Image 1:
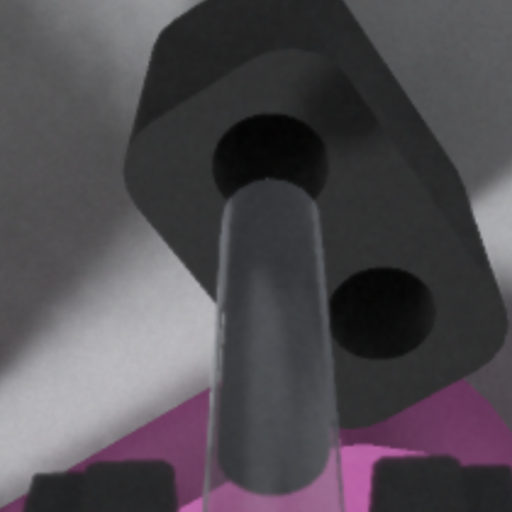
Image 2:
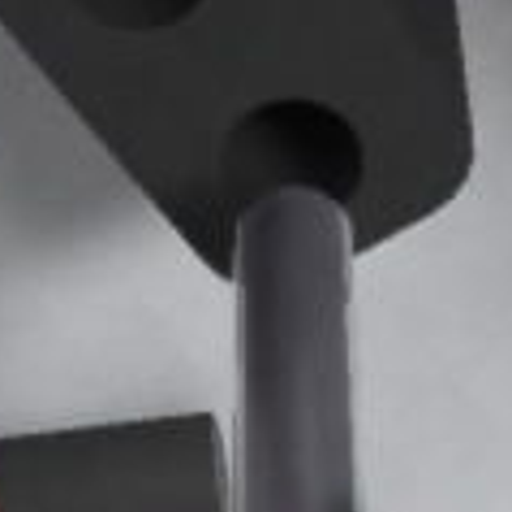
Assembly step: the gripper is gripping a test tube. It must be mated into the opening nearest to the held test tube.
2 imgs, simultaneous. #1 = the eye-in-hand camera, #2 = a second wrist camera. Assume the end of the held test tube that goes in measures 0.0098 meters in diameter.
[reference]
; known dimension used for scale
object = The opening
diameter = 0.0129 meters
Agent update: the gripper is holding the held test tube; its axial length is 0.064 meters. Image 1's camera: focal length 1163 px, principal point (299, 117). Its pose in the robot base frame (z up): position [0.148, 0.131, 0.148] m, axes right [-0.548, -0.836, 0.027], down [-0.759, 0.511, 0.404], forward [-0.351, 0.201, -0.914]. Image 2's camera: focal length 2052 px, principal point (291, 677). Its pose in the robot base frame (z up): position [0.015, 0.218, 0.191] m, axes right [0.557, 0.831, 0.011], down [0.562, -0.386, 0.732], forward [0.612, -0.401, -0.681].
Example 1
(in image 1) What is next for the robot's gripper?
It's lined up and straight, so push it straight in.
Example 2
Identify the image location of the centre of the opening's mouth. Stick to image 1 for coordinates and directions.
(270, 166)
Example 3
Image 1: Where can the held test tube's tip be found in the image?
(271, 218)
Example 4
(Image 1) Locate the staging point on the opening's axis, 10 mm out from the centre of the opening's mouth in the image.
(271, 210)
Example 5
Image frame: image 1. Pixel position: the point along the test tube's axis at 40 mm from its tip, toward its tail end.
(273, 495)
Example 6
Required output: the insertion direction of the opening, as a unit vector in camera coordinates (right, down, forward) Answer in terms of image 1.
[-0.03, -0.40, 0.91]
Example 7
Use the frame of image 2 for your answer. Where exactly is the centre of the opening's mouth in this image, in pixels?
(292, 163)
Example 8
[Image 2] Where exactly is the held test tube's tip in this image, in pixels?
(293, 231)
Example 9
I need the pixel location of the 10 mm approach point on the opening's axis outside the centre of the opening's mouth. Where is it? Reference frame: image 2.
(293, 229)
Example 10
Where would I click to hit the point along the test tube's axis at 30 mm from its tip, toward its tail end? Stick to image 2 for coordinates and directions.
(298, 467)
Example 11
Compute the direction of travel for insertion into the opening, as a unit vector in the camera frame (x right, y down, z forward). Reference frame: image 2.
[-0.01, -0.73, 0.68]
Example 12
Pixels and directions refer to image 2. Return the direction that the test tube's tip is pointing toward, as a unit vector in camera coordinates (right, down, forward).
[-0.01, -0.73, 0.68]
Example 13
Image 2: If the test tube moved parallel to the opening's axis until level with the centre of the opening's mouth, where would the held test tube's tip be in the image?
(292, 158)
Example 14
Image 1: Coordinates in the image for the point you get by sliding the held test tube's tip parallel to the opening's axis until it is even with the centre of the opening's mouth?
(270, 170)
